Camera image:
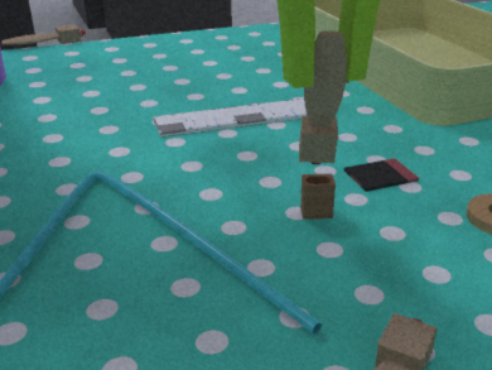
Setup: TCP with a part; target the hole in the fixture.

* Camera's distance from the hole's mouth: 27.6 cm
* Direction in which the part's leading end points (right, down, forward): [-0.04, 0.67, 0.75]
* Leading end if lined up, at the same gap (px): [319, 161]
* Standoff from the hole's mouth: 9 mm
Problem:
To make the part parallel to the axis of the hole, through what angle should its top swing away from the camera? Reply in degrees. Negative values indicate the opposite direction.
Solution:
+18
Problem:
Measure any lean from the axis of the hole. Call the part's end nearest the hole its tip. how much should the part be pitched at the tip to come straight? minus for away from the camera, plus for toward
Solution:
+18°
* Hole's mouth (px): [318, 179]
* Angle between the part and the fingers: 18 degrees
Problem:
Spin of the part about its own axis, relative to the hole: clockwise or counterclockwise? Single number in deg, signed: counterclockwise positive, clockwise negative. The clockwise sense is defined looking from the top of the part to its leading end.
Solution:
-5
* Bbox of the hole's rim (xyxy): [306, 175, 330, 183]
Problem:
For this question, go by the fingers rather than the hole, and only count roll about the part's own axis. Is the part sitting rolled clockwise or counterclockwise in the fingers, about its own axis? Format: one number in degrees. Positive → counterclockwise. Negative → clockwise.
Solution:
-22
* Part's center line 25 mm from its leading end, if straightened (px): [318, 111]
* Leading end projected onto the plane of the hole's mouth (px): [314, 180]
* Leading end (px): [315, 162]
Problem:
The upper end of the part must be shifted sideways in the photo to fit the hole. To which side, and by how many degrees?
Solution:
Left, 3°
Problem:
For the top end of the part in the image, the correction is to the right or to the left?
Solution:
left
